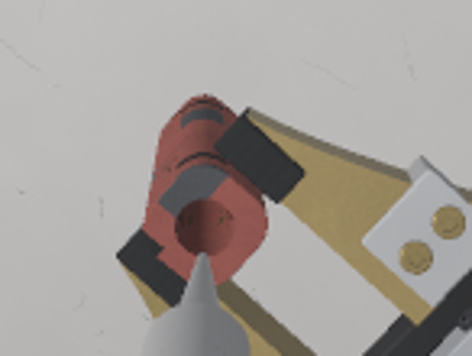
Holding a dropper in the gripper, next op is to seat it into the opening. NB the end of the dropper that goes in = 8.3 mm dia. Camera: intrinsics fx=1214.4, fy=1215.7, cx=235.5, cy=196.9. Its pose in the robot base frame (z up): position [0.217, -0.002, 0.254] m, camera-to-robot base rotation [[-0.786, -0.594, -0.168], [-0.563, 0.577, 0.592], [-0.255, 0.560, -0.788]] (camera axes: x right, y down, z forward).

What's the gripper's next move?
Shift the dropper 4 mm towards the camera. Then guide it straight in.

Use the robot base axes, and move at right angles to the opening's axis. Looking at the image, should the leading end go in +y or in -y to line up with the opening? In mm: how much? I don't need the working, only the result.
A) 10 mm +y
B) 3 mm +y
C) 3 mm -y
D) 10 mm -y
C

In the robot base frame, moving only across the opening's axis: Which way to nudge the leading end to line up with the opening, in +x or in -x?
+x

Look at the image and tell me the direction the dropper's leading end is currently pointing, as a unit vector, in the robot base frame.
[-0.02, 0.44, -0.90]

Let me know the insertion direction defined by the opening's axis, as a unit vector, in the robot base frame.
[0.00, 0.45, -0.89]
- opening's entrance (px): (204, 228)
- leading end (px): (203, 257)
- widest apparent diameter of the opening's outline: 60 px
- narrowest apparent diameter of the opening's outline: 58 px
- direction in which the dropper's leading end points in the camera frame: [-0.01, -0.24, 0.97]
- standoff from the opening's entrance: 3 mm
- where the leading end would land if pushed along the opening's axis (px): (203, 251)
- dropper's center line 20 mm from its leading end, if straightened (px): (203, 297)
